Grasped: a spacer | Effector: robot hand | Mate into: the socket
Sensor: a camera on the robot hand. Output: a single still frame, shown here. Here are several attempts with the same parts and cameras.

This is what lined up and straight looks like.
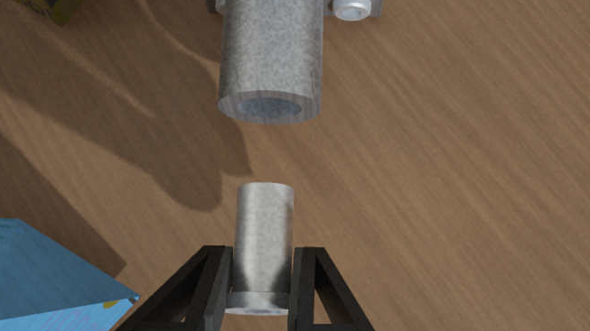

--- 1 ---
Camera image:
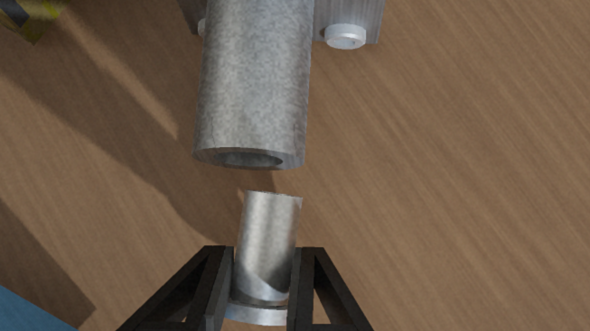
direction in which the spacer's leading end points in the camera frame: [0.14, -0.98, 0.11]

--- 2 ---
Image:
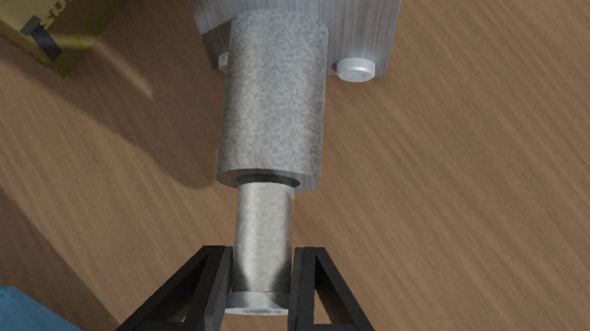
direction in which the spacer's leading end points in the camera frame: [0.01, -0.93, 0.36]

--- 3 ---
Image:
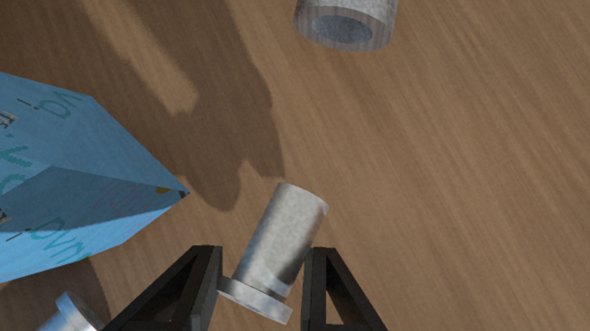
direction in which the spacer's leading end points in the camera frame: [0.41, -0.85, 0.33]
